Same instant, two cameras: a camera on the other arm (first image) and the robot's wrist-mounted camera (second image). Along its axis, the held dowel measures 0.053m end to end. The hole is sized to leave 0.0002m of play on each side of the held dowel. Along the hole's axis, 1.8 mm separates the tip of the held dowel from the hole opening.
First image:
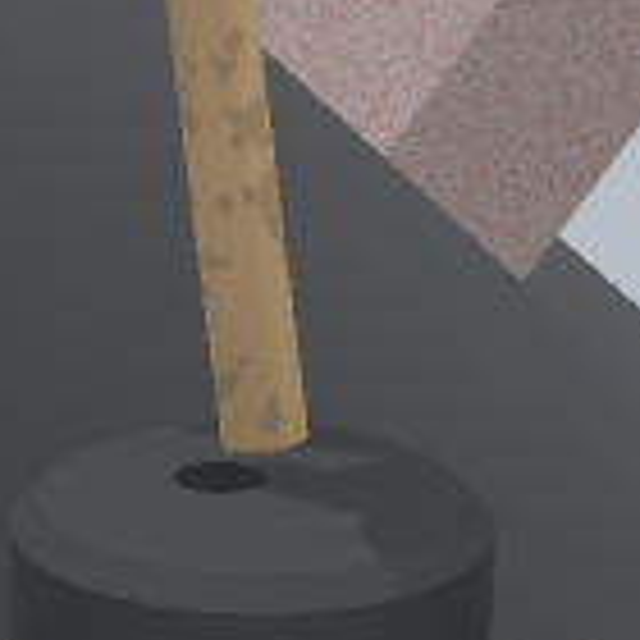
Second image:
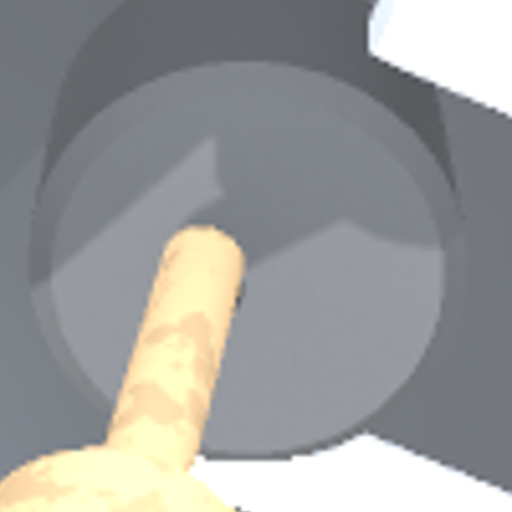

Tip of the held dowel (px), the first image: (265, 446)
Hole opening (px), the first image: (220, 476)
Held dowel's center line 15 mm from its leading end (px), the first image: (237, 218)
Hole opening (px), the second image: (200, 289)
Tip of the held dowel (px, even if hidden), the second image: (204, 259)
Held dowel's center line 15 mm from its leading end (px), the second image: (172, 373)
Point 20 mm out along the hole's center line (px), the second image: (194, 421)
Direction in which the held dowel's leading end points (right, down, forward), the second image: [0.19, -0.40, 0.90]
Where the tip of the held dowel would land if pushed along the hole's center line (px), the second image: (204, 249)
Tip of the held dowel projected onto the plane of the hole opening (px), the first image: (265, 472)
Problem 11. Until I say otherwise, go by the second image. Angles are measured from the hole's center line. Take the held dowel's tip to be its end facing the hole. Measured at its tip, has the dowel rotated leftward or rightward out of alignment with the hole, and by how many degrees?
Rightward, 7°
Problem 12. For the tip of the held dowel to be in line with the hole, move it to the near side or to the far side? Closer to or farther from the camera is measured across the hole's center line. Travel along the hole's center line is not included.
Far side
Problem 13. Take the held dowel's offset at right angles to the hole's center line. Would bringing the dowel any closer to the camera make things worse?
Yes
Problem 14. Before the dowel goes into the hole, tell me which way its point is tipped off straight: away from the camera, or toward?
Toward
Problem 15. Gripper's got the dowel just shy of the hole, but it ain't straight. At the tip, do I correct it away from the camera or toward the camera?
Away
